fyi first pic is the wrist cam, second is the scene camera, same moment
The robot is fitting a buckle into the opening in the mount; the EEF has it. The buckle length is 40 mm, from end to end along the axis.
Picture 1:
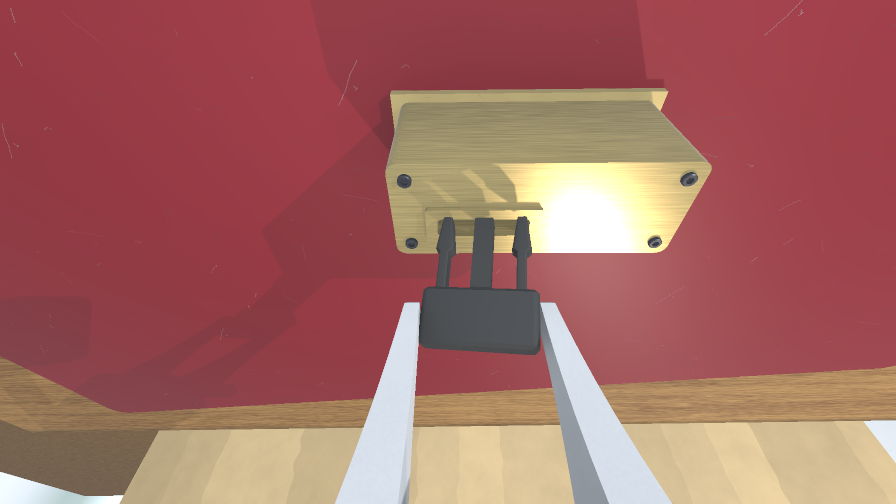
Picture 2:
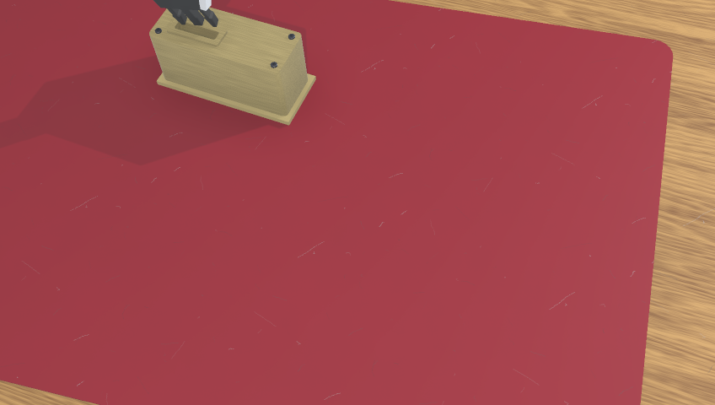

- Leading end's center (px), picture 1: (485, 221)
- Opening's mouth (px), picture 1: (483, 227)
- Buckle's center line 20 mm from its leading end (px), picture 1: (481, 280)
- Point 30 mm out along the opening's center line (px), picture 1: (489, 300)
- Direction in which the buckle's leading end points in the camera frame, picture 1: [0.10, -0.89, 0.44]
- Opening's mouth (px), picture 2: (196, 30)
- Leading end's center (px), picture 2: (199, 22)
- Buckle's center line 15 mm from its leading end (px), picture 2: (189, 10)
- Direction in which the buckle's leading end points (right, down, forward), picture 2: [0.26, 0.29, 0.92]
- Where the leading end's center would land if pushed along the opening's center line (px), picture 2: (200, 25)
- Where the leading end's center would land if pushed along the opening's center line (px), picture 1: (484, 216)

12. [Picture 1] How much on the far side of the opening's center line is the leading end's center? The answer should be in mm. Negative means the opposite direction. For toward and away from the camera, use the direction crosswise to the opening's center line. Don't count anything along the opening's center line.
-5

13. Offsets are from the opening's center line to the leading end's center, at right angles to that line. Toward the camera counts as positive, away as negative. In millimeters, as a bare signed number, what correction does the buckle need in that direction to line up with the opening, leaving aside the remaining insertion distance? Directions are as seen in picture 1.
-5

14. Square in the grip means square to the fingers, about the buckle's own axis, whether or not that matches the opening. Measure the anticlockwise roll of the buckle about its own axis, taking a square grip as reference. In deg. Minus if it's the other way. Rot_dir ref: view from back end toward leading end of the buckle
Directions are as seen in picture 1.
10

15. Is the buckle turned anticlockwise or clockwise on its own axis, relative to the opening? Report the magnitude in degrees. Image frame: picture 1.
9 deg anticlockwise

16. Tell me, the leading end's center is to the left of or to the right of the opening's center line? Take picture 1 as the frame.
Right

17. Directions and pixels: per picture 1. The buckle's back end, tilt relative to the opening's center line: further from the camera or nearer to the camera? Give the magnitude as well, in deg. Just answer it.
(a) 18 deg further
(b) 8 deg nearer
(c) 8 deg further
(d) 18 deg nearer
a

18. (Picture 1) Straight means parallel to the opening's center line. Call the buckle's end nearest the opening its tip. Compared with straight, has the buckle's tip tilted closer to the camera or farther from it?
Closer to the camera.

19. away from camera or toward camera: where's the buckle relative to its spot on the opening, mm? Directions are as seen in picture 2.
away from camera, 4 mm

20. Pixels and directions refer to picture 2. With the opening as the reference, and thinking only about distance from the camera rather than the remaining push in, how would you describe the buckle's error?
Further from the camera than the target
